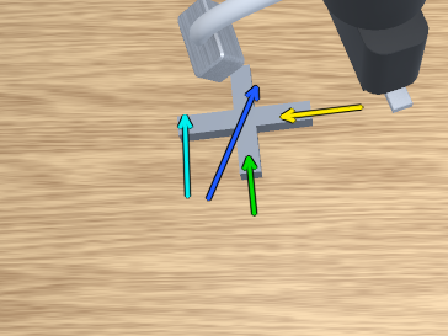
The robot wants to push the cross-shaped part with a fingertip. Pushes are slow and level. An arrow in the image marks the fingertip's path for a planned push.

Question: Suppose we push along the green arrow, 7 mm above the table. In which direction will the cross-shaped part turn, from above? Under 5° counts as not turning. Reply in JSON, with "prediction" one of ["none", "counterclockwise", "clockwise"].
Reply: {"prediction": "none"}
